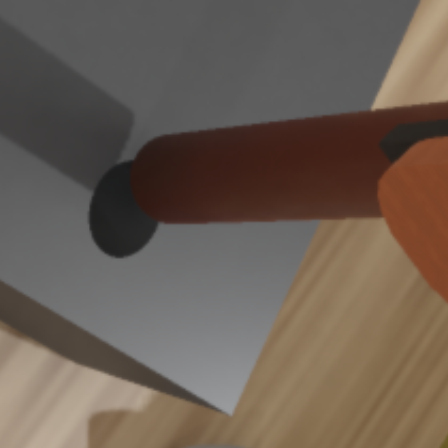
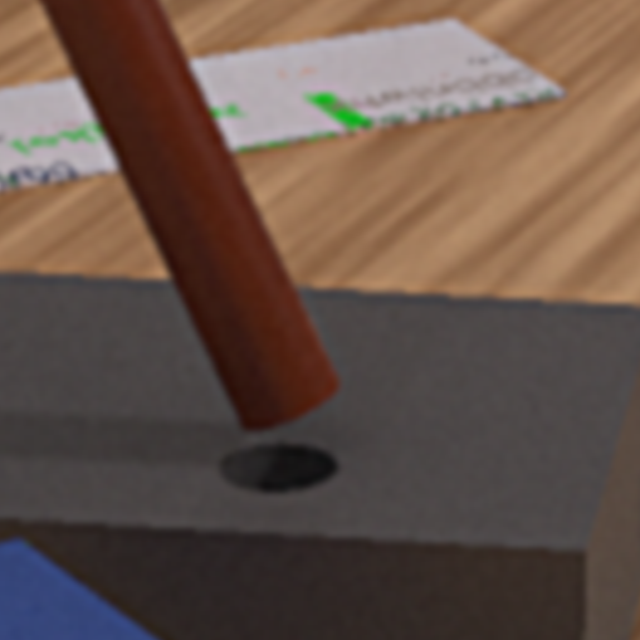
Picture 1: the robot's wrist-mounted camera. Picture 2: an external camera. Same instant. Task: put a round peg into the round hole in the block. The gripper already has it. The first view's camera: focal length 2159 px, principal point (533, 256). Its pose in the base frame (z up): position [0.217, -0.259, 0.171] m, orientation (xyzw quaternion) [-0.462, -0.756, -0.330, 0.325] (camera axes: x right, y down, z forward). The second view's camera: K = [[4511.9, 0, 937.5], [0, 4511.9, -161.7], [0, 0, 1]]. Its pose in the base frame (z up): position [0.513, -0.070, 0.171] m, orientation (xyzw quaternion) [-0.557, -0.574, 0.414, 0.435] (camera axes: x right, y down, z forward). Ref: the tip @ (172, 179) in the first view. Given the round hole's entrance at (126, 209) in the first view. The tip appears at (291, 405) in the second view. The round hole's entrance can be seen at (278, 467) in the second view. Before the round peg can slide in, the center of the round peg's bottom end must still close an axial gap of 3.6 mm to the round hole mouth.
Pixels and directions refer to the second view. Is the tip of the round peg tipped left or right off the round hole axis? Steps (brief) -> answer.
Tip at (291, 405)
30 mm back along its center line: (131, 67)
If it were straight, that would be at (290, 44)
The difference has a component of 159.6 px left
At about 13.15 px/mm, that's 159.6 / 13.15 = 12.1 mm
Its rear end leans asin(12.1 / 30) = 24° that way, so its tip points right
So: right
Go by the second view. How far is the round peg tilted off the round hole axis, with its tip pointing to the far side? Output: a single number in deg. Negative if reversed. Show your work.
If it were straight, the round peg would be seen about 67° from end-on
It's seen about 74° from end-on
Its rear end leans 74 - 67 = 7° to the far side, so its tip points to the near side
So: -7
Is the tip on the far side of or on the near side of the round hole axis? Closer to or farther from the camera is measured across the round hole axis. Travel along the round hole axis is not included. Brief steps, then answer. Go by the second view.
The second view: tip at (291, 405), round hole at (278, 467)
The first view: tip at (172, 179), round hole at (126, 209)
Let g be the gap along the axis, d the offset away from the second view's camera, and s the offset to the right in the second view
s ≈ 1.0 mm
In the second view it looks 4.8 mm out along the axis: 0.91 g + 0.41 d = 4.8
In the first view it looks -3.8 mm across the axis (down is positive): -1.0 d + 0.05 s = -3.8
Solving: g = 3.5 mm, d = 3.8 mm
So: far side
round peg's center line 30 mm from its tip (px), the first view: (318, 168)
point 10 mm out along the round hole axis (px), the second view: (278, 348)
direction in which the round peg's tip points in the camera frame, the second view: [0.38, 0.90, 0.22]
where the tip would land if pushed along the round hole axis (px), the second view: (291, 447)
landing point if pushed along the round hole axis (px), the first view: (146, 172)
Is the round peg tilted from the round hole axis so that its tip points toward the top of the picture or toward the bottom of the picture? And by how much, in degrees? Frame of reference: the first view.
down, 7°
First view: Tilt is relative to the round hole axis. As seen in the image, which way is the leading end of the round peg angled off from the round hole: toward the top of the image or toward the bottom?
bottom
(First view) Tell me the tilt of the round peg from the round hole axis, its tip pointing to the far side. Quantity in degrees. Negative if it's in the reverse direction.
24
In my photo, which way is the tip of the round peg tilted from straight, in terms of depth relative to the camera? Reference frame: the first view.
Away from the camera
